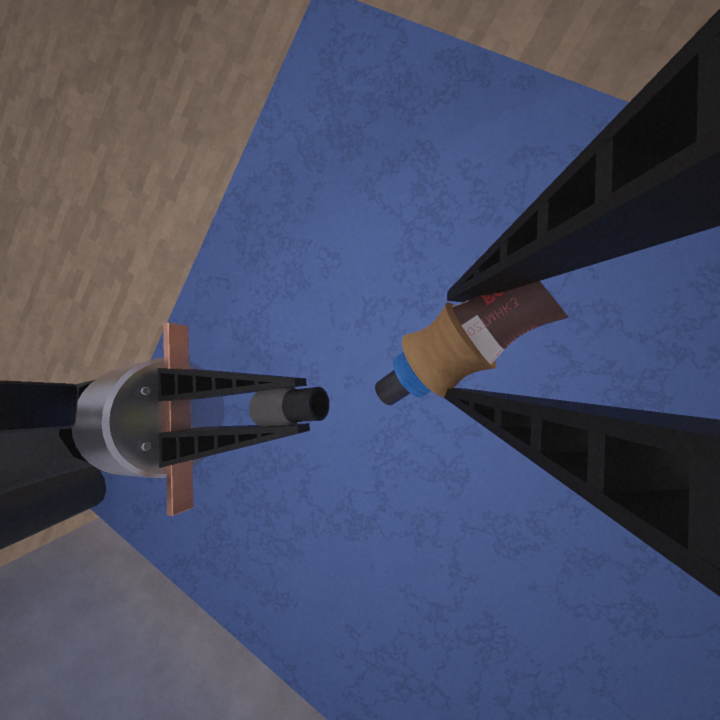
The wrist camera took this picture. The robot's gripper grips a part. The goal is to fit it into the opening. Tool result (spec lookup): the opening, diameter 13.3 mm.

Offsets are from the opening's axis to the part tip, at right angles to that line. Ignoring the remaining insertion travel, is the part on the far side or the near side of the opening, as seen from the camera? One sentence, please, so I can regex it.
It is on the far side.

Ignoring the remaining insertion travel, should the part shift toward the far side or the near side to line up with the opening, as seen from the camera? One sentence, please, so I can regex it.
It should shift toward the near side.

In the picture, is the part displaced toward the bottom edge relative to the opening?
No

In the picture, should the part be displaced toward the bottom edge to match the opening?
Yes

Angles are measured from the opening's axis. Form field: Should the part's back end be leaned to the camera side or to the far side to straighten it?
The back end should be leaned 10° to the far side.

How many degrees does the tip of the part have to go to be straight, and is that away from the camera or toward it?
10°, toward the camera

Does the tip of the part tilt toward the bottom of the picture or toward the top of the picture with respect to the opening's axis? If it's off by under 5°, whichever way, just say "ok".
Down

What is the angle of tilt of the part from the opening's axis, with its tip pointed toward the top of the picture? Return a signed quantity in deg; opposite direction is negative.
-25
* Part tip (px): (384, 393)
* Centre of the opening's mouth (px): (319, 403)
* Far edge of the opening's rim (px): (327, 402)
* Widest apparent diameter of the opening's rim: 27 px
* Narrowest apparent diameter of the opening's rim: 16 px
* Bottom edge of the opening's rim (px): (320, 417)
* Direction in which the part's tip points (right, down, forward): [-0.68, 0.54, 0.50]
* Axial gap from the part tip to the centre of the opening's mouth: 31 mm
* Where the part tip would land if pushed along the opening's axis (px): (329, 398)
